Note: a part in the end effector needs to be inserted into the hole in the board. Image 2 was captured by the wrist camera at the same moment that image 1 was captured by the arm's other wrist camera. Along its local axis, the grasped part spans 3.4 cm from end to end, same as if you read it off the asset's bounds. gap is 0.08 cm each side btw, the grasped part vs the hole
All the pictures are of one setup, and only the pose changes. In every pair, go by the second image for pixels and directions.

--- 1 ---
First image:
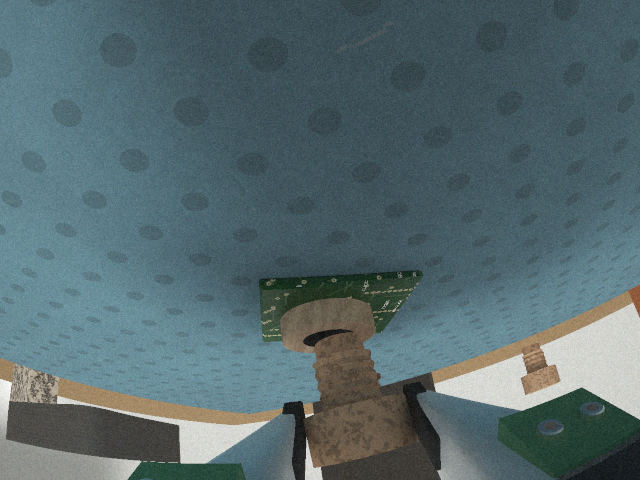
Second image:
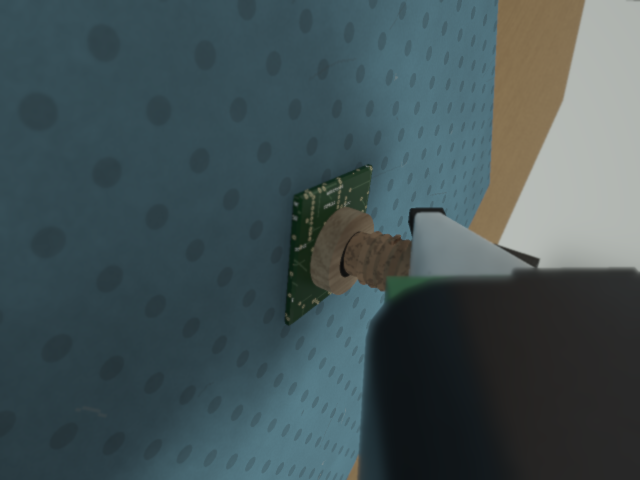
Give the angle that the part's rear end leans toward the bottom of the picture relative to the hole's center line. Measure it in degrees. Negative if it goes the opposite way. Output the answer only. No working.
-3

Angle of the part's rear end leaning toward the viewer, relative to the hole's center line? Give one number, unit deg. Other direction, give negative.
+4

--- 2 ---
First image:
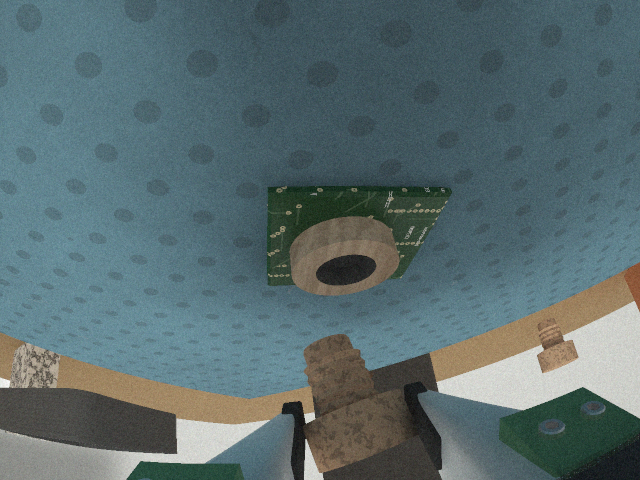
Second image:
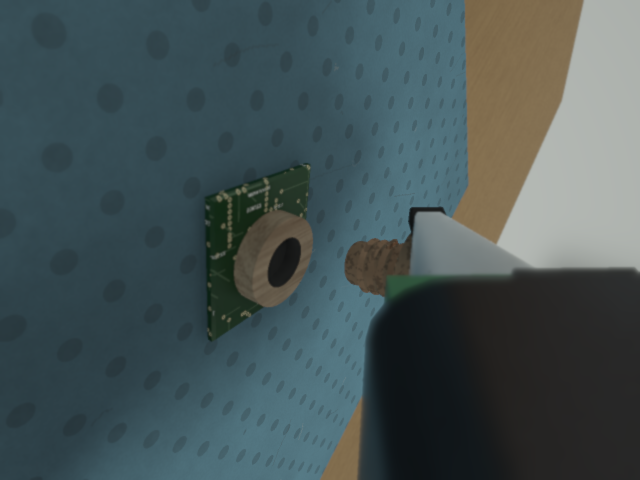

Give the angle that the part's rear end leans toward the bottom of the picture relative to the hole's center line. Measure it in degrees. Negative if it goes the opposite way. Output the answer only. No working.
-9

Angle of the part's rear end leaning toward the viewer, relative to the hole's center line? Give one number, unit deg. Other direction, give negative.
+9

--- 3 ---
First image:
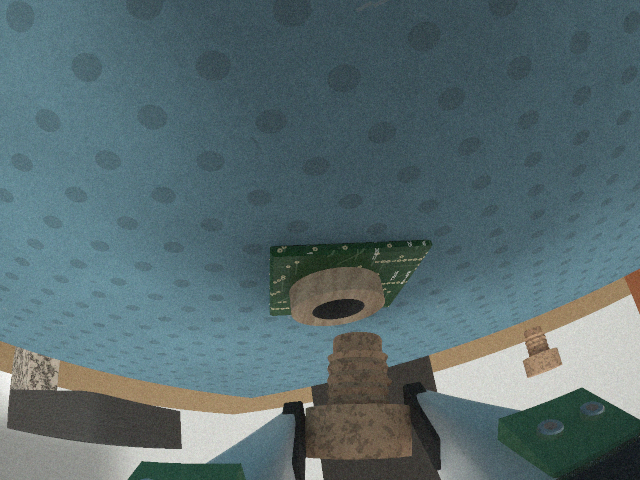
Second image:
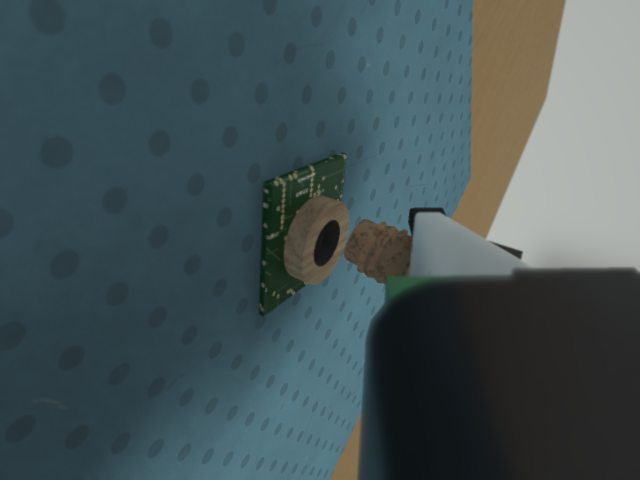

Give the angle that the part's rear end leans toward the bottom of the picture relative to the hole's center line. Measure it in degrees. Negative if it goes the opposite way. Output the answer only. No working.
+7

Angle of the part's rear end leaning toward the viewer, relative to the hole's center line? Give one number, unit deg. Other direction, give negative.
-5

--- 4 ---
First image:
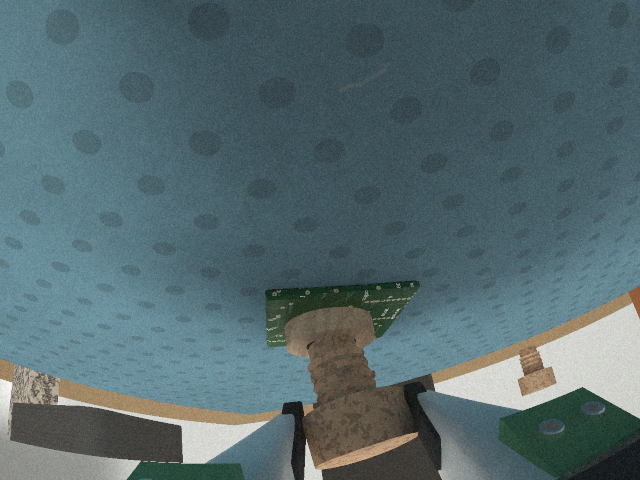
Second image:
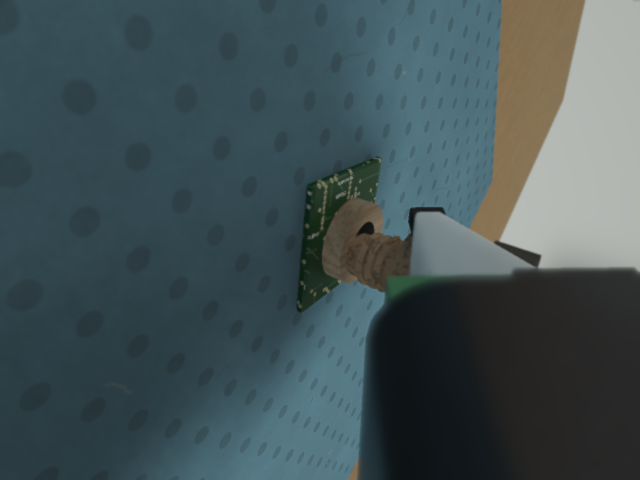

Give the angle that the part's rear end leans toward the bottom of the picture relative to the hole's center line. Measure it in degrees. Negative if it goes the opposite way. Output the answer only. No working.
-2

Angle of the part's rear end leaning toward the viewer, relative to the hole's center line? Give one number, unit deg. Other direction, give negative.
+12

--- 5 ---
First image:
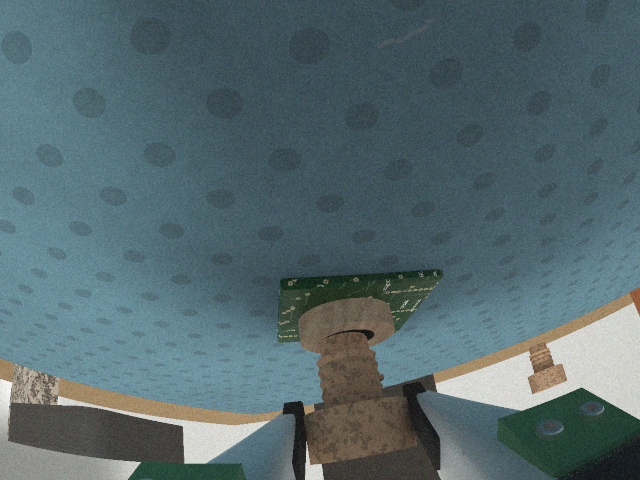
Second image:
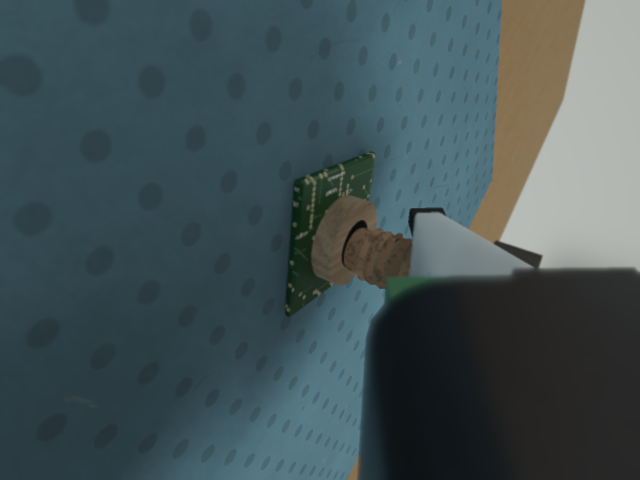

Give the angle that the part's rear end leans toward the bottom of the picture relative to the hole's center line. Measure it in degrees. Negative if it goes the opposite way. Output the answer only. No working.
0

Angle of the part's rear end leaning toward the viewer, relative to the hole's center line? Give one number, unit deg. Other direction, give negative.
+1

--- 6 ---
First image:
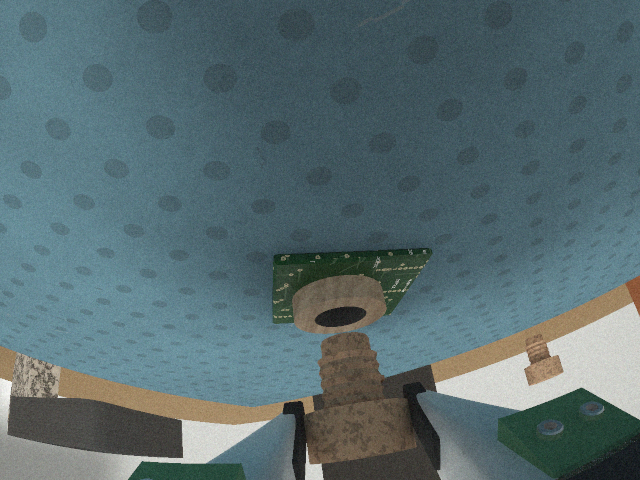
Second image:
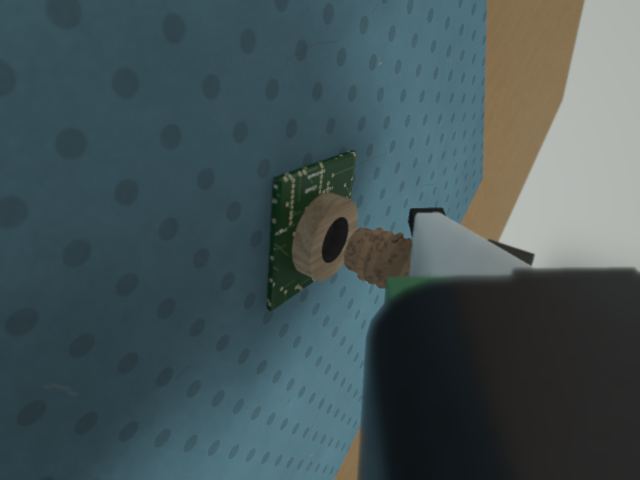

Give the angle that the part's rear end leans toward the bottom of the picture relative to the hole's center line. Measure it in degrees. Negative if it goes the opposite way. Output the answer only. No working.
0

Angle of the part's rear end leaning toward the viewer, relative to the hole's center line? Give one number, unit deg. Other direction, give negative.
0
